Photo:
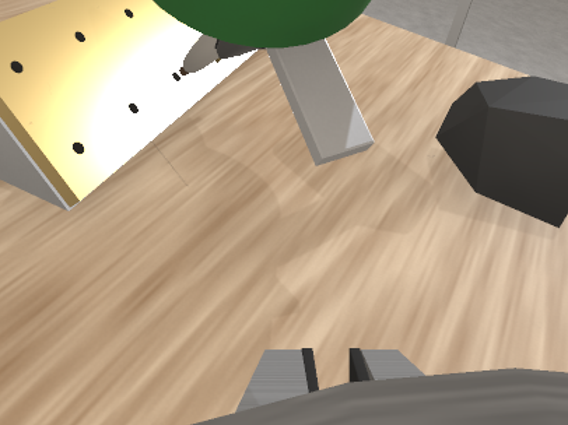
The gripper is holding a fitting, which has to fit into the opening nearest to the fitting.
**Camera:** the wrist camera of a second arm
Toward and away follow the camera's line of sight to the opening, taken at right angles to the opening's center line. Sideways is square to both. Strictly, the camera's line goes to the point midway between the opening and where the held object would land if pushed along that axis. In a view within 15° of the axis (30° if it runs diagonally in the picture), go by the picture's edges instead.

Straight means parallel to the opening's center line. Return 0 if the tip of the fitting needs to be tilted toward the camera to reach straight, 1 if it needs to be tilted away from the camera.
0

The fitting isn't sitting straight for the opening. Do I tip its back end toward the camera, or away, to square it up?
Away

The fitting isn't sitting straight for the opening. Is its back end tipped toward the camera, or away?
Toward
